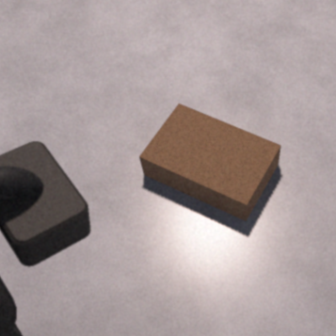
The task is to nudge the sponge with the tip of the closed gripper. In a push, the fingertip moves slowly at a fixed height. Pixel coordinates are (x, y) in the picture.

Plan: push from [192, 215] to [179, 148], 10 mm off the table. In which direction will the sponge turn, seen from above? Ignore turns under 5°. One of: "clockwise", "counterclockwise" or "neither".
clockwise
